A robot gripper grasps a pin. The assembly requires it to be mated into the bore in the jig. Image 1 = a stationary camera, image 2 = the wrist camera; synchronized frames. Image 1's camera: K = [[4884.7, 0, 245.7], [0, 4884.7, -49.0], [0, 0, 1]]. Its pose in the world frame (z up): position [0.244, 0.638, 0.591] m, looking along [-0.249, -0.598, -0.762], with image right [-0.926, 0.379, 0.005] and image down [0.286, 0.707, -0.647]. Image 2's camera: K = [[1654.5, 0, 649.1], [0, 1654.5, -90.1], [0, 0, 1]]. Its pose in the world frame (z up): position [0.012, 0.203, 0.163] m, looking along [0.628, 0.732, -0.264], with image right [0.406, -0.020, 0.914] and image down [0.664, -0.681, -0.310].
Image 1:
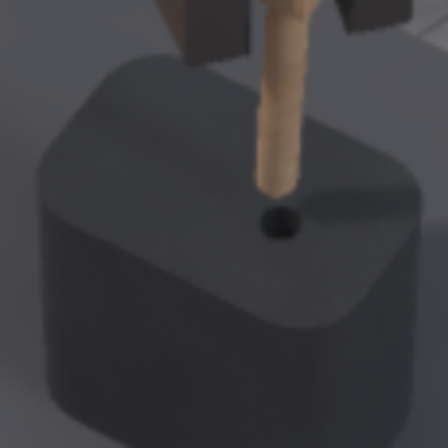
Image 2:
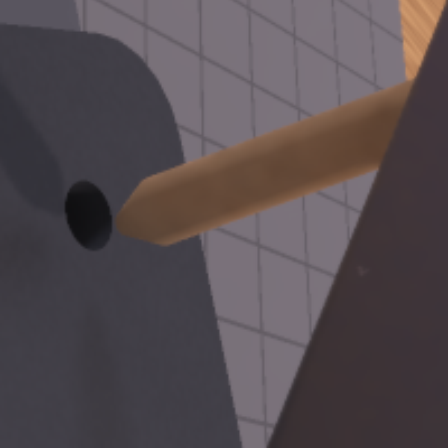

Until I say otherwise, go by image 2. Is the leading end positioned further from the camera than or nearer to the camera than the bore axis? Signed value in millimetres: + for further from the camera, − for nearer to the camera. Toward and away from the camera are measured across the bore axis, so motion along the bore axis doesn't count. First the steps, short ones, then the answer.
Image 2: leading end at [122, 224], bore at [89, 215]
Image 1: leading end at [275, 192], bore at [280, 223]
Let g be the gap along the axis, d the offset away from image 2's camera, and s the offset downward in image 2
s ≈ 1.4 mm
In image 2 it looks 2.2 mm out along the axis: 0.81 g + 0.59 d = 2.2
In image 1 it looks 3.9 mm out along the axis: 0.6 g - 0.74 d + 0.3 s = 3.9
Solving: g = 3.9 mm, d = -1.6 mm
Answer: -1.6

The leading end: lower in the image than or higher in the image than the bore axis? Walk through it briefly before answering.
Leading end at [122, 224], bore at [89, 215]
Gap along the axis ≈ 3.9 mm
Pushed straight in, it lands at [81, 236]
Its miss has a component of 18.4 px toward the bottom of the picture
Scale that way ≈ 12.82 px/mm
Offset = 18.4 / 12.82 = 1.4 mm
Answer: Lower

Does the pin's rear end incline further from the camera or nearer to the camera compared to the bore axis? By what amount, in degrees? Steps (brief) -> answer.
Leading end at [122, 224]
20 mm back along its center line: [346, 142]
If it were straight, that would be at [347, 153]
The difference has a component of 3.0 px further from the camera
At about 6.39 px/mm, that's 3.0 / 6.39 = 0.5 mm
Its rear end leans asin(0.5 / 20) = 1° that way, so its leading end points nearer to the camera
Answer: Further, 1°

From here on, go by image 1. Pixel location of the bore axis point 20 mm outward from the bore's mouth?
[282, 128]

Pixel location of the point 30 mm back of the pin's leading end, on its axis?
[284, 55]

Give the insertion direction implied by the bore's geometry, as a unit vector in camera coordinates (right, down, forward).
[-0.01, 0.65, 0.76]

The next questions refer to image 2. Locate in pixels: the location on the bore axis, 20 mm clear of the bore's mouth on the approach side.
[307, 146]

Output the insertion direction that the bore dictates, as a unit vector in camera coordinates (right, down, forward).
[-0.91, 0.31, 0.26]

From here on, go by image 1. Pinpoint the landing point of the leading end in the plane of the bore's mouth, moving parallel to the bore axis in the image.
[275, 210]

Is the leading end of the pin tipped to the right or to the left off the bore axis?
Left
